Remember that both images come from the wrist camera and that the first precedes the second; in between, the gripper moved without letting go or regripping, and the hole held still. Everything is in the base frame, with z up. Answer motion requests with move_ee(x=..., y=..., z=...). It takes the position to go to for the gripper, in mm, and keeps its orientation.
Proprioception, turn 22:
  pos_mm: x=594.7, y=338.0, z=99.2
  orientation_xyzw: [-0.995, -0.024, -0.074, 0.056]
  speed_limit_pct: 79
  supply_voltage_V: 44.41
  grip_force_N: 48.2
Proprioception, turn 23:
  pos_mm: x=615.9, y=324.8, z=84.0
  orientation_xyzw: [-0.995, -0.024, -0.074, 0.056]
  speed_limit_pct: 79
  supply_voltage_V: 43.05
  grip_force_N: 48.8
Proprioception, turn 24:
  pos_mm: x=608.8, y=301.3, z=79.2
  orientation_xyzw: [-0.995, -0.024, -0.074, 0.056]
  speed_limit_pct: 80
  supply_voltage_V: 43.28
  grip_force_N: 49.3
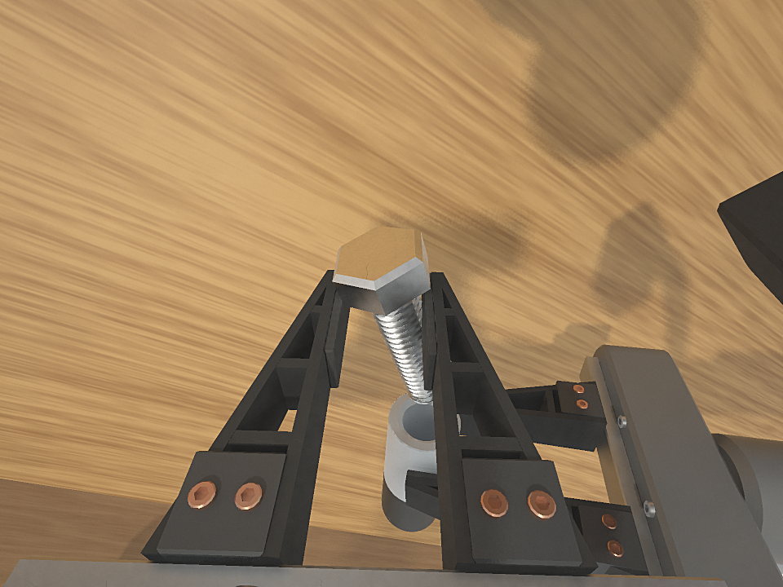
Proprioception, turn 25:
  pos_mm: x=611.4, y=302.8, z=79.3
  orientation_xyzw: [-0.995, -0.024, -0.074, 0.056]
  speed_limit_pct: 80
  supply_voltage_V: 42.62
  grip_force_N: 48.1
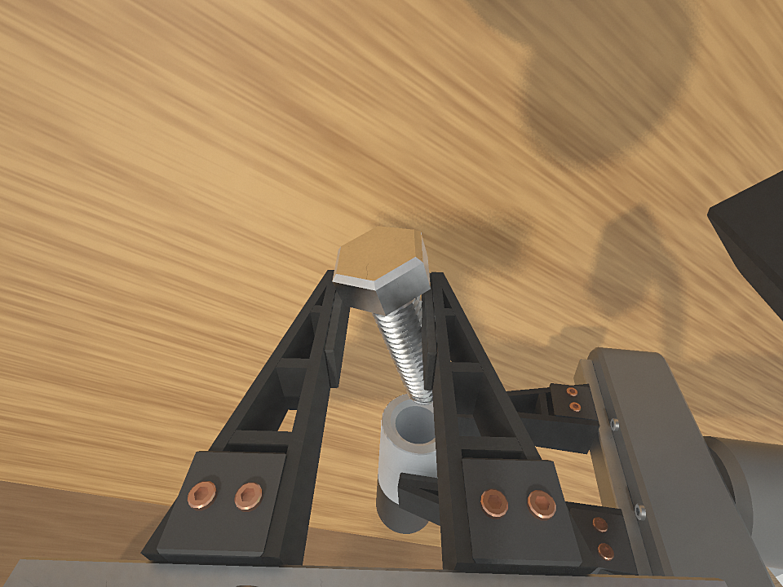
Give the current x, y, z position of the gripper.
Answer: x=611.4, y=302.8, z=79.3
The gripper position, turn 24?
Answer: x=608.8, y=301.3, z=79.2
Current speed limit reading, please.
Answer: 80%
